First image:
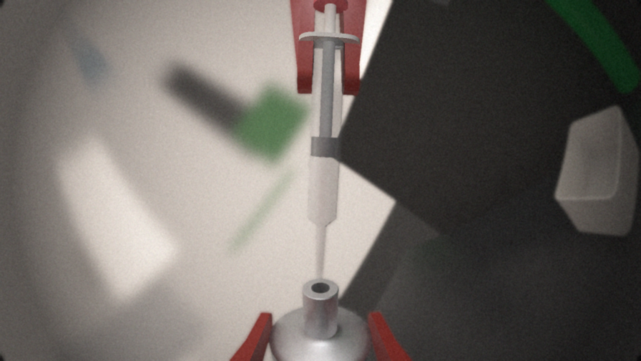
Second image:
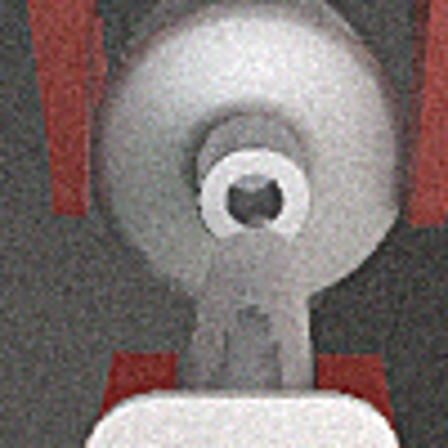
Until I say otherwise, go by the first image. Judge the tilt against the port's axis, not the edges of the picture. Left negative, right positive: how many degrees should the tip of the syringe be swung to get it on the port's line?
2°

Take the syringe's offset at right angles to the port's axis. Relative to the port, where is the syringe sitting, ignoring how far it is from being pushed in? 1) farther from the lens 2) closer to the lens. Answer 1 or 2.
1

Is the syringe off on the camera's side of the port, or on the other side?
the other side

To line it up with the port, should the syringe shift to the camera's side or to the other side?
the camera's side

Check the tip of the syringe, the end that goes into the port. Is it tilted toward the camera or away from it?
Away from it

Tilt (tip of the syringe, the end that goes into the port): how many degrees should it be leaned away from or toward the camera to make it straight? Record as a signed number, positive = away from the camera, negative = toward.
-3°

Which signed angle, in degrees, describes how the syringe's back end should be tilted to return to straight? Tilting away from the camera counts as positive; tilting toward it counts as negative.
+3°
